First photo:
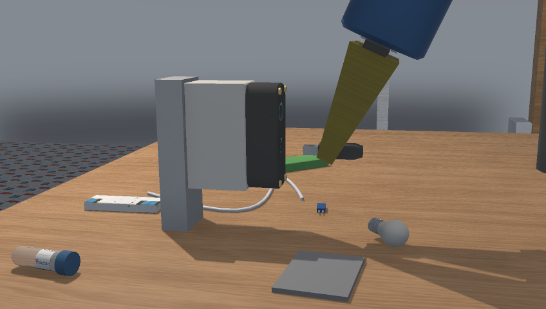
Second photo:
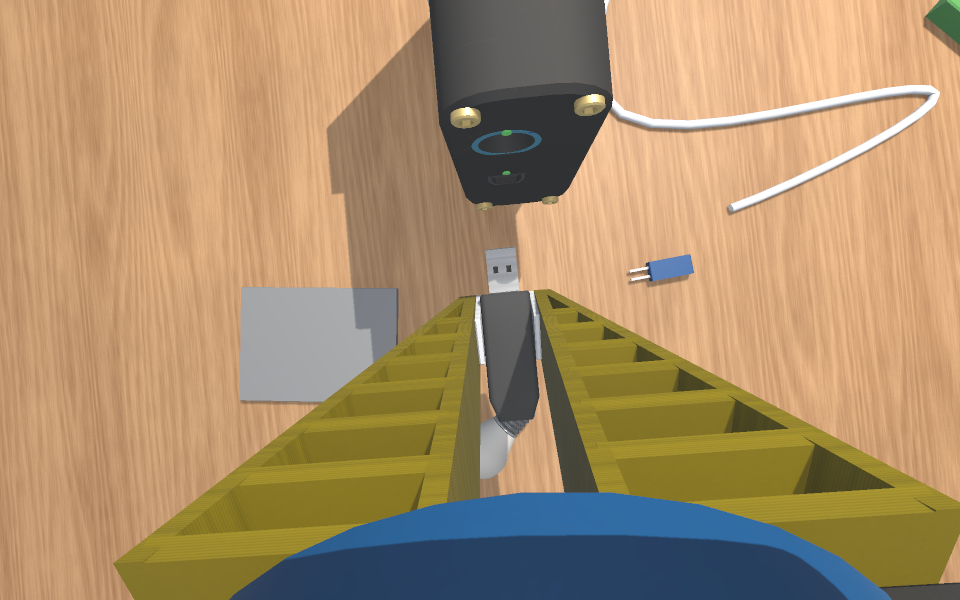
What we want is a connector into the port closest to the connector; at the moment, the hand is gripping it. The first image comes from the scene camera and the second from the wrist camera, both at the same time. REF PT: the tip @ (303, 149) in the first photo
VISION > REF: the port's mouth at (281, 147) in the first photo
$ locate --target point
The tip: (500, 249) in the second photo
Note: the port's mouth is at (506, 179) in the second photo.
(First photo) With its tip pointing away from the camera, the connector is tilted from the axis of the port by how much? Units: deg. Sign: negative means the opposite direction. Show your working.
If it were straight, the connector would be seen about 81° from end-on
It's seen about 81° from end-on
Its tail end leans 81 - 81 = 0°
So: 0
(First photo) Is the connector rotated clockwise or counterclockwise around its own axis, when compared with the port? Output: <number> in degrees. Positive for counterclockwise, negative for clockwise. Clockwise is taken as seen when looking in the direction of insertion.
0
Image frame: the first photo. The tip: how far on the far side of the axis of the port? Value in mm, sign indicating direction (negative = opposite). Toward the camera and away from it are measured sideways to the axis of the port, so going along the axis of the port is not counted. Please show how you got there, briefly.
The first photo: tip at (303, 149), port at (281, 147)
The second photo: tip at (500, 249), port at (506, 179)
Let g be the gap along the axis, d the offset away from the first photo's camera, and s the offset downward in the first photo
s ≈ 1.4 mm
In the first photo it looks 18.0 mm out along the axis: 0.98 g + 0.2 d = 18.0
In the second photo it looks -3.3 mm across the axis (right is positive): 0.98 d - 0.22 s = -3.3
Solving: g = 19.0 mm, d = -3.1 mm
So: -3.1
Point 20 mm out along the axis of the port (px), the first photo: (305, 148)
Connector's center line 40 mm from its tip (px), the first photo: (354, 151)
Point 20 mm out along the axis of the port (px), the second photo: (512, 252)
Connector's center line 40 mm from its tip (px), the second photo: (514, 394)
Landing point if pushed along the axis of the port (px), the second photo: (494, 181)
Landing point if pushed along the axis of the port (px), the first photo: (280, 148)
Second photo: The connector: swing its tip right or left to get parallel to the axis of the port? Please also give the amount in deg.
Right, 1°
